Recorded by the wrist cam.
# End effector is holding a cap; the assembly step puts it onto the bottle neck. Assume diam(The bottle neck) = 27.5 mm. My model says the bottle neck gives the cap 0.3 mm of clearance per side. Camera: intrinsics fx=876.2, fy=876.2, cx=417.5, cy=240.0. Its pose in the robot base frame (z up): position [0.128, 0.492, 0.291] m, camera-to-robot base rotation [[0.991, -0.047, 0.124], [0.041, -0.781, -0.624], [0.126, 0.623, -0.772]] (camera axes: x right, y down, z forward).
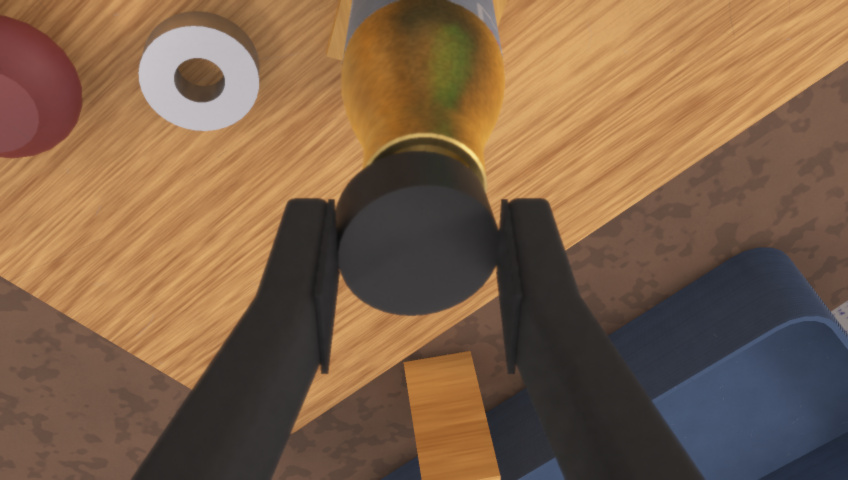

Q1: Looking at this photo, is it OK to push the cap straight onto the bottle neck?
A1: No. Swing the cap's tail end 8 degrees left, pivoting on its leading end. Shift the cap 3 mm right and 1 mm toward the camera. Then push it straight on.

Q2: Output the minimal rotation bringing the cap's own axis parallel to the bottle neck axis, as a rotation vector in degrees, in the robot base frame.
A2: [0, -8, 0]

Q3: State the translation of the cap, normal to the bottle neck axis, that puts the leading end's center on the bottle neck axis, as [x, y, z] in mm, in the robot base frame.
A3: [2.5, 1.0, 0.3]

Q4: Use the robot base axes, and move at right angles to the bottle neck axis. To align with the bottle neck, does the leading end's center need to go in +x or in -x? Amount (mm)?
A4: +x, 3 mm

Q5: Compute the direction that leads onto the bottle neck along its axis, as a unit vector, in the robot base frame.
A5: [0.13, -0.03, -0.99]
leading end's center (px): (412, 216)
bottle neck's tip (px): (424, 189)
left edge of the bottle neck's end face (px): (363, 189)
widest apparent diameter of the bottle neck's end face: 121 px
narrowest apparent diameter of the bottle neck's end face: 101 px
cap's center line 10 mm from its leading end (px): (418, 245)
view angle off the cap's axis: 36 degrees
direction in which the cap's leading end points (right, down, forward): [-0.13, -0.59, 0.79]
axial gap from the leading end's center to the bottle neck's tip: 9 mm
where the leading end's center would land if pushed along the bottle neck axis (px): (412, 193)
